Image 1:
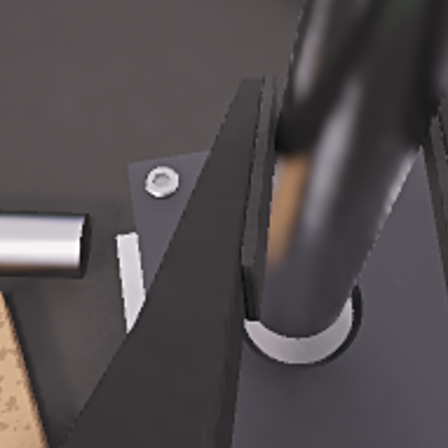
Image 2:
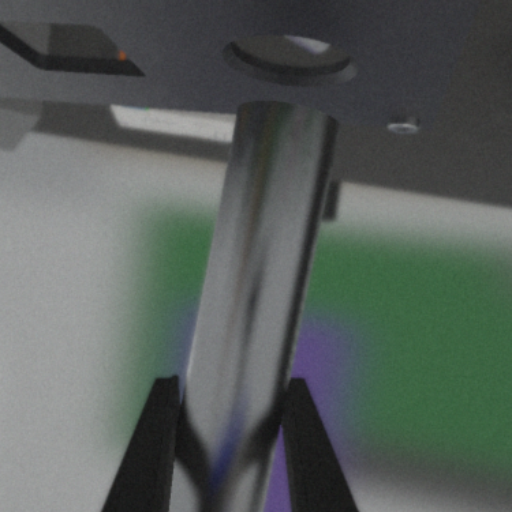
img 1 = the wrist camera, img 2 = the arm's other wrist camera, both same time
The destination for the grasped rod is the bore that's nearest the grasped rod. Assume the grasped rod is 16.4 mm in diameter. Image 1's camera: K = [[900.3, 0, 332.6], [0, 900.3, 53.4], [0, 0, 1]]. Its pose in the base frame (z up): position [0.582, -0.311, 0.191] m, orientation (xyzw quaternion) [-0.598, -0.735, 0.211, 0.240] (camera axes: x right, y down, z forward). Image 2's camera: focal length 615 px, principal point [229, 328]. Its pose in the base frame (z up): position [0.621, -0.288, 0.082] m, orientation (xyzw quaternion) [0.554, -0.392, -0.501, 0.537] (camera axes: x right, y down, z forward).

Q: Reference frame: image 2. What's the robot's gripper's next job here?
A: Tilt the grasped rod's rear end 3.1° to the right, pivoting on its tip. Move the grasped rod 0.10 cm to the left. Then push it straight in.
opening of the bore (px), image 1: [298, 304]
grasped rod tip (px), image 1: [296, 286]
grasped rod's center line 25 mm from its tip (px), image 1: [319, 218]
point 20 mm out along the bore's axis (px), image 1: [308, 253]
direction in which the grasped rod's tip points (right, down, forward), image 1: [-0.16, 0.58, 0.80]
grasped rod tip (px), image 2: [288, 119]
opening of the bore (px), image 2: [289, 63]
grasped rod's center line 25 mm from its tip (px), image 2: [257, 276]
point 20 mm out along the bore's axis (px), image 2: [271, 192]
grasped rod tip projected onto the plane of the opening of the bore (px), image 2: [296, 63]
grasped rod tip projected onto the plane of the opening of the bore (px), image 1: [292, 307]
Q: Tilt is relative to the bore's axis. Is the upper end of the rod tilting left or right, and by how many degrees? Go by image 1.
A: Right, 3.4 degrees
